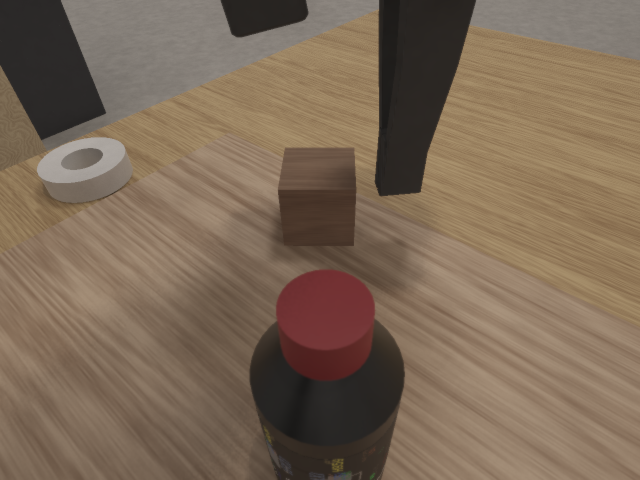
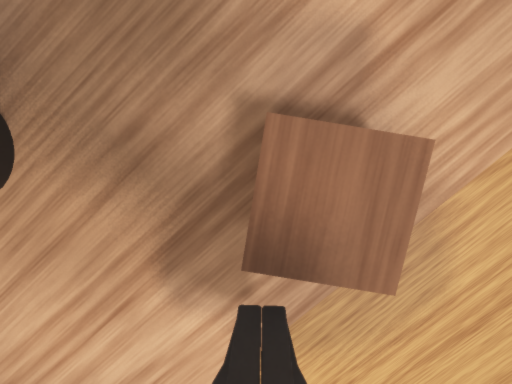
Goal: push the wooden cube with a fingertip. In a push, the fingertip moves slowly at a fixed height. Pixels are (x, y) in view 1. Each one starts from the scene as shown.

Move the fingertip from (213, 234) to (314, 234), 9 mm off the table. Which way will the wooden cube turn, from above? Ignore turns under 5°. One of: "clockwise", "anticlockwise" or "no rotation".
anticlockwise

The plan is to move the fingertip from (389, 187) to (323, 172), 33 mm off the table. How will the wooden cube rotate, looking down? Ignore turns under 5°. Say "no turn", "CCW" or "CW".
CCW

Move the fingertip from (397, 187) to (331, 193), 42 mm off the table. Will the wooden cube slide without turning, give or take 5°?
No.

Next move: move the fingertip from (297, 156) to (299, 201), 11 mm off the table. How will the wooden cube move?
It slides, and turns counterclockwise by about 15° (seen from above).

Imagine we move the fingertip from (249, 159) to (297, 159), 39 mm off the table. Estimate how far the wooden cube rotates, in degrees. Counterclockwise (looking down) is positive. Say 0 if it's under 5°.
-25

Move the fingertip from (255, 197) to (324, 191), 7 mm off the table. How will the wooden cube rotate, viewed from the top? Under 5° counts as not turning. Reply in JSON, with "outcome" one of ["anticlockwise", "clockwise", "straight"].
{"outcome": "clockwise"}

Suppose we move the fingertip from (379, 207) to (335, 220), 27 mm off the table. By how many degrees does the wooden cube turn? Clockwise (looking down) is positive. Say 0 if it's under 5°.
39

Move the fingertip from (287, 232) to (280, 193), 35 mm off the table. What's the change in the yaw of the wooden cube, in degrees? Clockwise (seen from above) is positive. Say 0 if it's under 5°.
30

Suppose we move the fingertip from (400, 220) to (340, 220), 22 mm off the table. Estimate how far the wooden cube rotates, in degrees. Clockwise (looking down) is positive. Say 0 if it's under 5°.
25
